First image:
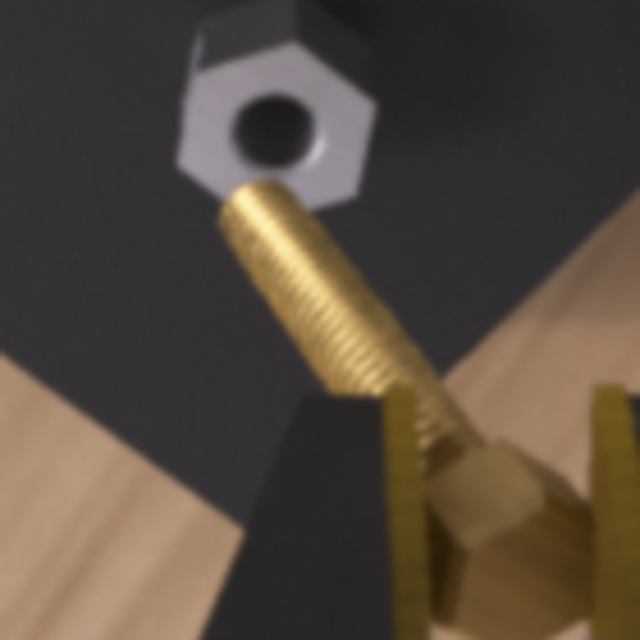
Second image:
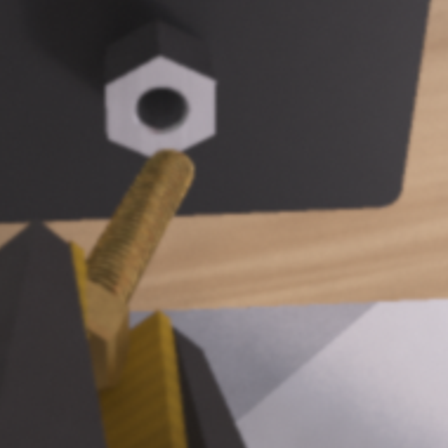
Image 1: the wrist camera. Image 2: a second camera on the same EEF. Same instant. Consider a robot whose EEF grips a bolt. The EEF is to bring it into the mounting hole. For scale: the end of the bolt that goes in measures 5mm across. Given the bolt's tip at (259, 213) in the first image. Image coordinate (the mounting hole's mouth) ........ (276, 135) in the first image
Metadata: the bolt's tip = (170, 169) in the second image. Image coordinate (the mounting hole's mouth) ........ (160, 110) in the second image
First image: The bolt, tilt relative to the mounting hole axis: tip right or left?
left

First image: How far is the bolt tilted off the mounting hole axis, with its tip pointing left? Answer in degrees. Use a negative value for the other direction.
20

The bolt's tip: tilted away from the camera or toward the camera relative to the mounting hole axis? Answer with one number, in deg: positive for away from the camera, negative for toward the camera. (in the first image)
4

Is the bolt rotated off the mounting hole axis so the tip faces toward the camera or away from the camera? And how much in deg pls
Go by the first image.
away, 4°
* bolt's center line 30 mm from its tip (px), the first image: (465, 497)
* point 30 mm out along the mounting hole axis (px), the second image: (179, 299)
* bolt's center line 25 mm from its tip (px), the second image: (105, 283)
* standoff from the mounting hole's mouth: 10 mm
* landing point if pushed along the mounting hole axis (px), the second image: (164, 116)
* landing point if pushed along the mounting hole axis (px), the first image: (262, 132)
